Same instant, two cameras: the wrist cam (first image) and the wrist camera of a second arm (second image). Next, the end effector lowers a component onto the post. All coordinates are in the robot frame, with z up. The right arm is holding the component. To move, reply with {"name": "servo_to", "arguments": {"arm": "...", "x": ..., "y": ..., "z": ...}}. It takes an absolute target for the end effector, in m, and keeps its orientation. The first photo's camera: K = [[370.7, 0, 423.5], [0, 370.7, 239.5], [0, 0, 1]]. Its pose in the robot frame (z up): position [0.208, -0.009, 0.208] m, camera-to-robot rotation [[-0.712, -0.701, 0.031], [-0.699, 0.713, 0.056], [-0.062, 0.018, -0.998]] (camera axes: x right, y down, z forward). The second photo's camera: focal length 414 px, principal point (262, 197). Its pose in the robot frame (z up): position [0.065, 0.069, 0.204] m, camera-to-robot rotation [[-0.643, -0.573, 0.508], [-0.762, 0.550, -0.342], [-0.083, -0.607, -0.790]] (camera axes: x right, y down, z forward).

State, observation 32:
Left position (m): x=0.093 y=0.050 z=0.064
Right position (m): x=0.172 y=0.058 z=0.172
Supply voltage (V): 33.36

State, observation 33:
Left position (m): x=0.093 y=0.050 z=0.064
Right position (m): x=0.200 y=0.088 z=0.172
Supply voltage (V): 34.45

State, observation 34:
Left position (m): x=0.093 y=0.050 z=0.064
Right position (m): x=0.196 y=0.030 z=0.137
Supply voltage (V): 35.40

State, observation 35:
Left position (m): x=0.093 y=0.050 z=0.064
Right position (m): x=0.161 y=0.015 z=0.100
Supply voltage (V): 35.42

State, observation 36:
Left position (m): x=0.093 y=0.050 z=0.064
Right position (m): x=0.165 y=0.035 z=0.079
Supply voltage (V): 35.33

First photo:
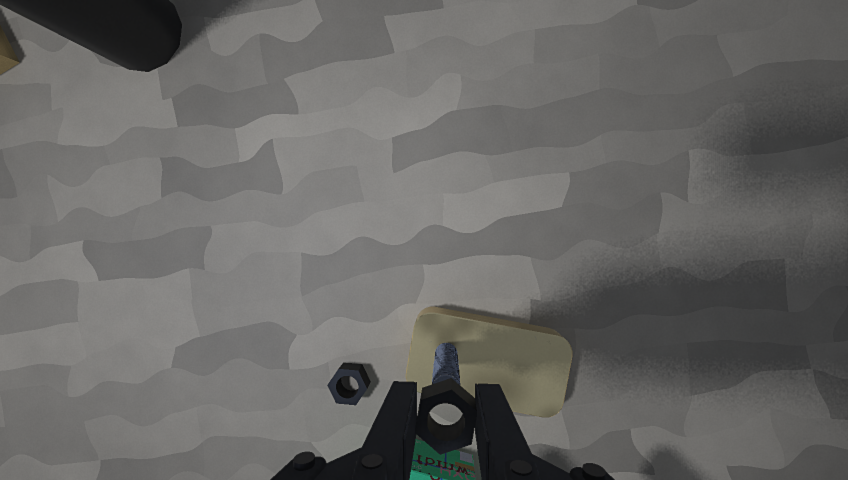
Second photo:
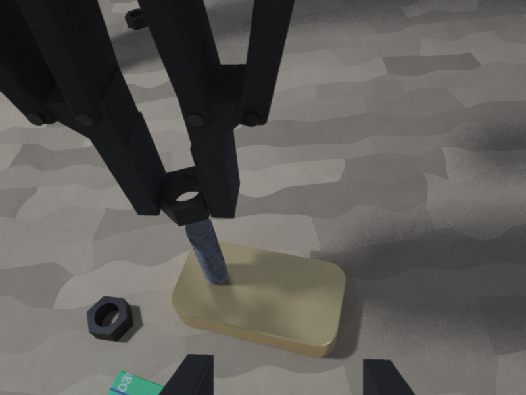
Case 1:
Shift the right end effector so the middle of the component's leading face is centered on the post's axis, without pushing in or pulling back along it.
{"name": "servo_to", "arguments": {"arm": "right", "x": 0.165, "y": 0.035, "z": 0.079}}
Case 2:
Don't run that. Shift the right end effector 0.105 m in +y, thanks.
{"name": "servo_to", "arguments": {"arm": "right", "x": 0.165, "y": 0.140, "z": 0.079}}
